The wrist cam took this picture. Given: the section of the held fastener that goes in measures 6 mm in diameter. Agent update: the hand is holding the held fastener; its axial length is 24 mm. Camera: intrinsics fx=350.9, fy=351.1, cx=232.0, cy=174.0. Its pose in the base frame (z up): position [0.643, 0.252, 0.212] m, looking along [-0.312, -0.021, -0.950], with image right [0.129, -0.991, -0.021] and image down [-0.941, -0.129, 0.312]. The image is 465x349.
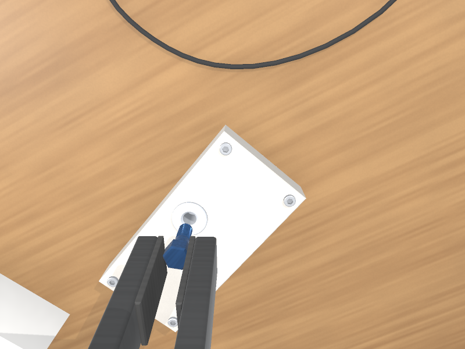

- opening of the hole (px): (189, 219)
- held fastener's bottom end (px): (185, 229)
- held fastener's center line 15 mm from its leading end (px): (180, 246)
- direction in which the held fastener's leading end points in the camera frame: [0.02, -0.31, 0.95]
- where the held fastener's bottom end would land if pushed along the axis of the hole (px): (189, 217)
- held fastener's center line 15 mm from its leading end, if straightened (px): (180, 246)
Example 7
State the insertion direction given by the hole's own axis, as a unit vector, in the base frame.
[0.00, 0.00, -1.00]
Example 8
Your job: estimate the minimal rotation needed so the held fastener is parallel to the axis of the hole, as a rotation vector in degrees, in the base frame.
[0, 0, 0]
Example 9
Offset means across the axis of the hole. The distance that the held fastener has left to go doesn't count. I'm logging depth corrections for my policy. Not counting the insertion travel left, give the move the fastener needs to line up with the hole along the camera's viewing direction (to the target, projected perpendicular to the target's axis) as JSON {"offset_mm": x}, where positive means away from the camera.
{"offset_mm": 1.0}
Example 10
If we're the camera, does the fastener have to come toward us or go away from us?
away from us
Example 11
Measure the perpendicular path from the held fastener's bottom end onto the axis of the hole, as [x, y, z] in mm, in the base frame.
[-1.0, 0.0, 0.0]
